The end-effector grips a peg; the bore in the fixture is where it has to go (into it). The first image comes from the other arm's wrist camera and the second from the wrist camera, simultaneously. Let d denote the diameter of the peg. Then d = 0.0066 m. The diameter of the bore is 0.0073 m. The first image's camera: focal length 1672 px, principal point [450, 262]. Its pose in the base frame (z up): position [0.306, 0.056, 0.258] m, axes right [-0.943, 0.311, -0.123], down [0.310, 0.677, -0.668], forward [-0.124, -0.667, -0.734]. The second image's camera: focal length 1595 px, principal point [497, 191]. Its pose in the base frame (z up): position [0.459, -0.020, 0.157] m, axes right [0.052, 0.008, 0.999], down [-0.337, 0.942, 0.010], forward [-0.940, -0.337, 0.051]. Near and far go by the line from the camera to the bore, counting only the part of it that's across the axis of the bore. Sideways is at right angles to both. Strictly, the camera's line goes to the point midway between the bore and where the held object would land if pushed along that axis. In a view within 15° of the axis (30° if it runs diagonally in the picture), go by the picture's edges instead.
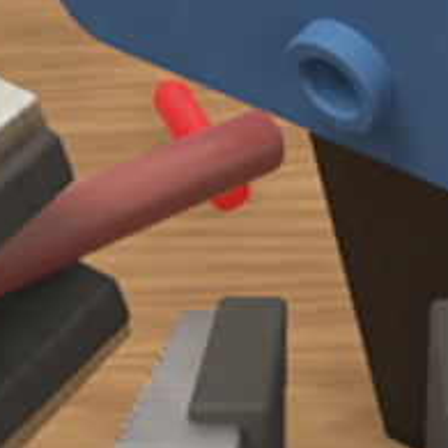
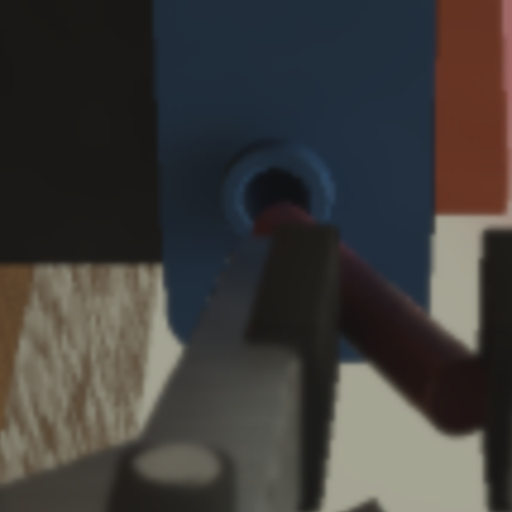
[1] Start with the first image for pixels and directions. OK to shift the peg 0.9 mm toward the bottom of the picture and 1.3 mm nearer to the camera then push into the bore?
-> Not yet. That move goes the wrong way. Tilt the peg's back end 15° toward the bottom of the picture and 15° further from the camera, pivoting on its leading end. Shift the peg 0.9 mm toward the bottom of the picture and 1.3 mm further from the camera. Then slide it straight in.
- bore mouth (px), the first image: [329, 88]
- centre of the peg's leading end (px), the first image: [263, 140]
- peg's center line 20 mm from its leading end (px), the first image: [116, 203]
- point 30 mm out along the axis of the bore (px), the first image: [139, 274]
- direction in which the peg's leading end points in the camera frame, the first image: [0.61, -0.35, 0.71]
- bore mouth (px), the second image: [274, 201]
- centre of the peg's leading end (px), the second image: [280, 232]
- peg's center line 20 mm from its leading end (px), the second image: [342, 288]
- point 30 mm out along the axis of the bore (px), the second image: [246, 295]
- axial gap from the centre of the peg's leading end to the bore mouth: 10.7 mm
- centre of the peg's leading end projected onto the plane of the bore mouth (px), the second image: [288, 202]
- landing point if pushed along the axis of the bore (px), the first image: [327, 77]
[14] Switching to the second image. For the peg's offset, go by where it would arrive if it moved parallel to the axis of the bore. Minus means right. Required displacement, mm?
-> 1.6 mm
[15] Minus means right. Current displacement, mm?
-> -1.6 mm
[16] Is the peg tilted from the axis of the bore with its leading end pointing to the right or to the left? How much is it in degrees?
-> 20° left
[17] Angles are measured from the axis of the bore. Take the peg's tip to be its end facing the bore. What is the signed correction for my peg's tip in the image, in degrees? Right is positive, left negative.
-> 20°
